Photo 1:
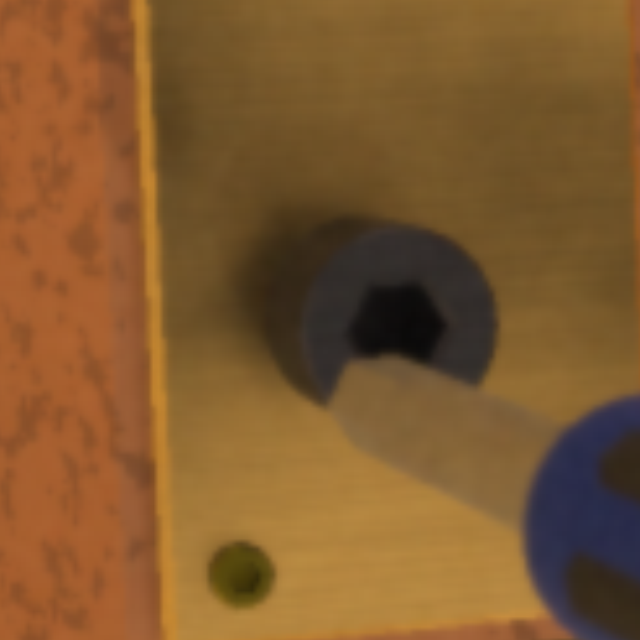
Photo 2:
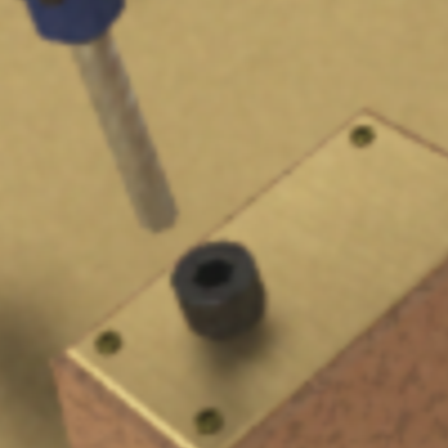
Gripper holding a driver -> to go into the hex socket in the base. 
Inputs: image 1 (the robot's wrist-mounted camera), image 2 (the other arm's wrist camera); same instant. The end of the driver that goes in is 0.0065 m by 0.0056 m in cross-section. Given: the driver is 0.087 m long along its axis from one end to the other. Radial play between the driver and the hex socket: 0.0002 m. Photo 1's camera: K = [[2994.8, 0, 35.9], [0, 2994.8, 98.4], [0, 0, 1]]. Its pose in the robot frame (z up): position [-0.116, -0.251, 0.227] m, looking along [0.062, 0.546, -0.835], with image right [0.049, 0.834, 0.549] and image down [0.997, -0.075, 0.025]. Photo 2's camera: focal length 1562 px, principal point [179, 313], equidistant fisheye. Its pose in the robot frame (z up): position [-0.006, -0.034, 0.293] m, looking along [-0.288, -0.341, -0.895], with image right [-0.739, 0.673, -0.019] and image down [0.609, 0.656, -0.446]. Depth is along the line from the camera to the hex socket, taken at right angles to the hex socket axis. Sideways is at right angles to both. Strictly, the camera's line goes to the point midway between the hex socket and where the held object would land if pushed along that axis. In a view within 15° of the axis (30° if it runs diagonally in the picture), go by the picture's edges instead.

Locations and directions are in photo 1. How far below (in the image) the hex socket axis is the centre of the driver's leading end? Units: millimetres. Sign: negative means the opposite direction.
5.0

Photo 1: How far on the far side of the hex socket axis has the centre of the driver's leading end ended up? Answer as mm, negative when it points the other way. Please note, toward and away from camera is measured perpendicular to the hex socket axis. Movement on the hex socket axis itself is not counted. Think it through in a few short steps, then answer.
Photo 1: leading end at [373, 401], hex socket at [402, 330]
Photo 2: leading end at [160, 221], hex socket at [212, 270]
Let g be the gap along the axis, d the offset away from photo 1's camera, and s the offset downward in photo 1
s ≈ 5.0 mm
In photo 1 it looks -0.1 mm out along the axis: 0.35 g + 0.93 d - 0.03 s = -0.1
In photo 2 it looks 10.1 mm out along the axis: 0.71 g - 0.7 d - 0.01 s = 10.1
Solving: g = 10.5 mm, d = -3.9 mm
Final answer: -3.9

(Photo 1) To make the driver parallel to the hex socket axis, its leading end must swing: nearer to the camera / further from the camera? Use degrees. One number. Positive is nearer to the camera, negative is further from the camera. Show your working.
Leading end at [373, 401]
30 mm back along its center line: [553, 483]
If it were straight, that would be at [553, 483]
The difference has a component of 0.0 px further from the camera
At about 17.18 px/mm, that's 0.0 / 17.18 = 0.0 mm
Its rear end leans asin(0.0 / 30) = 0° that way
Final answer: 0

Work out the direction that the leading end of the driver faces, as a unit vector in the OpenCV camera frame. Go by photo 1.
[-0.22, -0.05, 0.98]

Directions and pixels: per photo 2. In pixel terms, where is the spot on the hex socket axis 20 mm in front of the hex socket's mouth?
[180, 182]

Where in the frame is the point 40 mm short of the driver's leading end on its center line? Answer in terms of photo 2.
[84, 25]

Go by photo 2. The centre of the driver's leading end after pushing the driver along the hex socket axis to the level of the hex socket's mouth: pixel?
[177, 265]

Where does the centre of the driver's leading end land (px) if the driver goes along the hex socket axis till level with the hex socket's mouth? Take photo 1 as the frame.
[323, 378]

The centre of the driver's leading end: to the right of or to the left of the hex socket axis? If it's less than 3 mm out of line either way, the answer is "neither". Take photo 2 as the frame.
Left
